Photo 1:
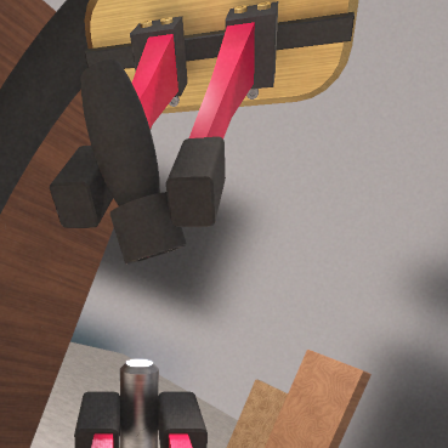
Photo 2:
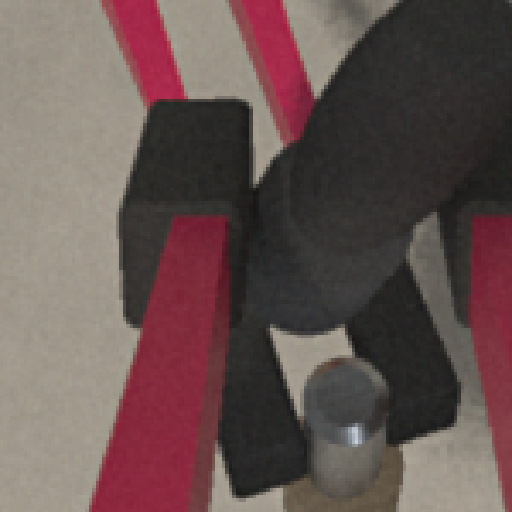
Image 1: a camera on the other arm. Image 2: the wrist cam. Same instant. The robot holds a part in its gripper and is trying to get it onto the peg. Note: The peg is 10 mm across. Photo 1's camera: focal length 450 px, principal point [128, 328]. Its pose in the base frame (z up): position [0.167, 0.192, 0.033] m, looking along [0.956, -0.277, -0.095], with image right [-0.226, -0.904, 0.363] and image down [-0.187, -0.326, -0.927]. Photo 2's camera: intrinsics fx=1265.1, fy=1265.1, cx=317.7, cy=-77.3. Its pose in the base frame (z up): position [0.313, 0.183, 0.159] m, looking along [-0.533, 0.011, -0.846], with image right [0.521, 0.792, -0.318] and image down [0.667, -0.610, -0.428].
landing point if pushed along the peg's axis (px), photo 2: [301, 361]
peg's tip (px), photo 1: [139, 362]
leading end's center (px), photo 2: [298, 262]
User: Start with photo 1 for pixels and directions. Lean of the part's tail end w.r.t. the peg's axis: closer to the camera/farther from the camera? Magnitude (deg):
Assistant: farther, 5°
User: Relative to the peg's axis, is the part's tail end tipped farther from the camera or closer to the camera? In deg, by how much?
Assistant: farther, 5°
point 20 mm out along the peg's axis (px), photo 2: [349, 329]
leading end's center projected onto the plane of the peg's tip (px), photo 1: [154, 368]
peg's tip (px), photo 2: [345, 395]
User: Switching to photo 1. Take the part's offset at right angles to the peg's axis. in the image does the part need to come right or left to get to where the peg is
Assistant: left
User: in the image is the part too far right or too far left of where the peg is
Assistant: too far right
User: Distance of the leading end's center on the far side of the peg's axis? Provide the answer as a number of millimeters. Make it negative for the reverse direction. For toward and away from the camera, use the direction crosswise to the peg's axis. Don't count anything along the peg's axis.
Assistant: -5.2
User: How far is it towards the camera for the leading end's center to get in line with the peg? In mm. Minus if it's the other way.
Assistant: -5.2
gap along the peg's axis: 27.3 mm
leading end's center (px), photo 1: [155, 255]
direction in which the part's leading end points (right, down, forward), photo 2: [-0.31, 0.60, 0.74]
